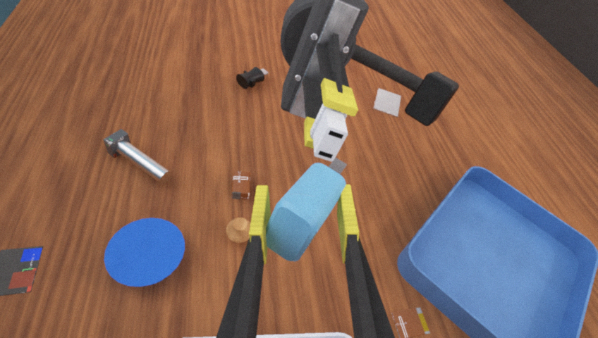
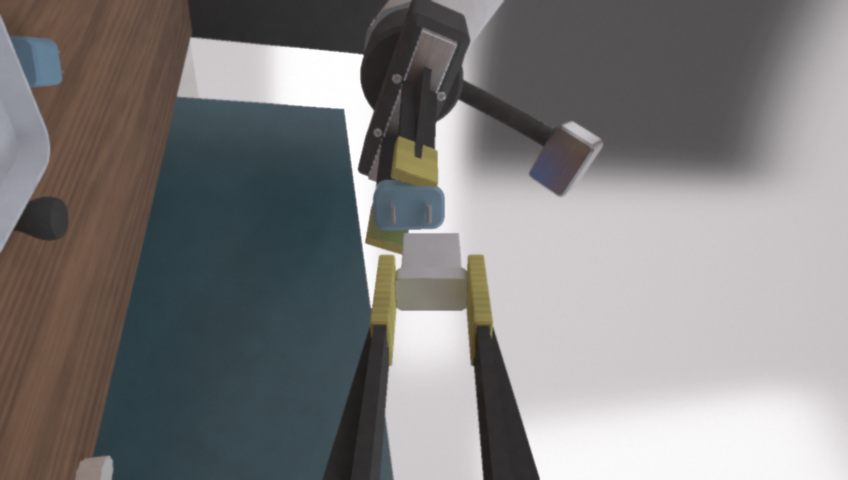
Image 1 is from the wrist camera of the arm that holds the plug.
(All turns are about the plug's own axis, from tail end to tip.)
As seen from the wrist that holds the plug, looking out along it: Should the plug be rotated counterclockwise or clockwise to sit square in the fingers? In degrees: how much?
22° counterclockwise
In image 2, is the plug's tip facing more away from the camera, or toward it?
toward
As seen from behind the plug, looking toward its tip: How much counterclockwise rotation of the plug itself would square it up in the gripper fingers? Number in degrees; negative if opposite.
+22
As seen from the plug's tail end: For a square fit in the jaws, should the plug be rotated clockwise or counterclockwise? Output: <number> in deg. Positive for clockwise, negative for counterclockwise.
-22
